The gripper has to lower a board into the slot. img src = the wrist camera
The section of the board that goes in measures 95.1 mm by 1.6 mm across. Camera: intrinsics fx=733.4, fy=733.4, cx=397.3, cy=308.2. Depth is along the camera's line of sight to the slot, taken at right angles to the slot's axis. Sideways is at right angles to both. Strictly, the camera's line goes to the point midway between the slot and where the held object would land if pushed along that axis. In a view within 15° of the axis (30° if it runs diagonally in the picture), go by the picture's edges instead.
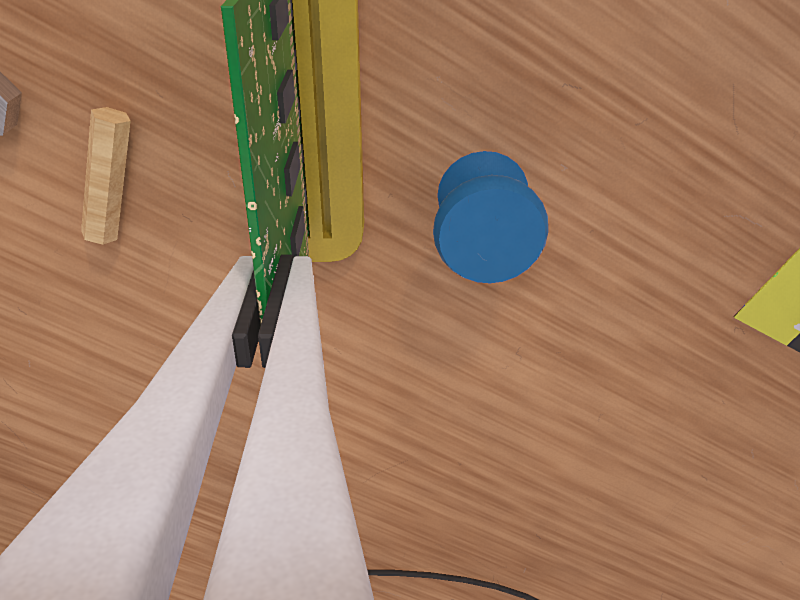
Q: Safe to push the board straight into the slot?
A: No. Shift the board 2 mm to the left and 2 mm away from the viewer. Then slide it straight in.
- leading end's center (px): (300, 186)
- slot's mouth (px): (318, 95)
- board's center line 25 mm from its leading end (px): (284, 242)
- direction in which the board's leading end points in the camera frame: [0.01, -0.56, 0.83]
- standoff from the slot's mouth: 71 mm
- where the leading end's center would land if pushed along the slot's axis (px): (328, 90)
